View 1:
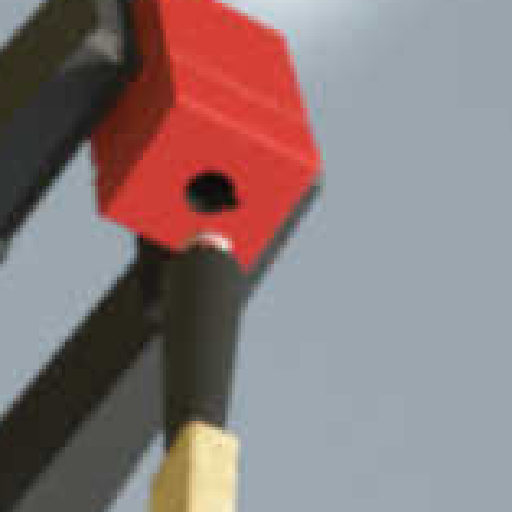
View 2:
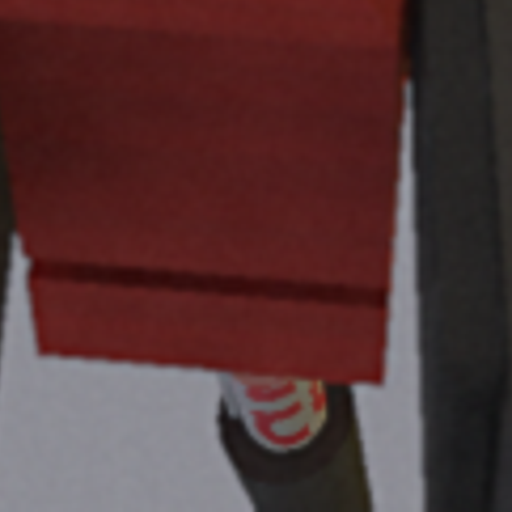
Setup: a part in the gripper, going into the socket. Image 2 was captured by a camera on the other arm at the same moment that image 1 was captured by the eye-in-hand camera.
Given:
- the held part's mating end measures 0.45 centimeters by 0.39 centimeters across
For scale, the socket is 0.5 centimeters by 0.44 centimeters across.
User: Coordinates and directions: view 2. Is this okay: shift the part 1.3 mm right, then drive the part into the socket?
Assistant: No. That move goes the wrong way. Tilt the part's tail end 9° left, pivoting on its tip. Roll it 4° clockwise, as seen from its tail end. Move the part 1.3 mm left. Then guide it straight in.
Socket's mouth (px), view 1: (209, 193)
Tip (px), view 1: (204, 249)
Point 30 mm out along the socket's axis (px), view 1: (256, 428)
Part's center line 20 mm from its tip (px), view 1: (196, 394)
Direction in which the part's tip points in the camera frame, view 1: [0.02, -0.64, 0.77]
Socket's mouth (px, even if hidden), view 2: (230, 234)
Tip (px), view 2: (265, 351)
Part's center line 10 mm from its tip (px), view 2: (303, 461)
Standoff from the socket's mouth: 8.7 mm
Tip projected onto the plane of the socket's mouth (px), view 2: (262, 242)
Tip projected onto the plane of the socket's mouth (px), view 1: (193, 188)

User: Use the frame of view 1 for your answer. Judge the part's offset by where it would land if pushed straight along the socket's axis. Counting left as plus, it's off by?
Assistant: 1.2 mm
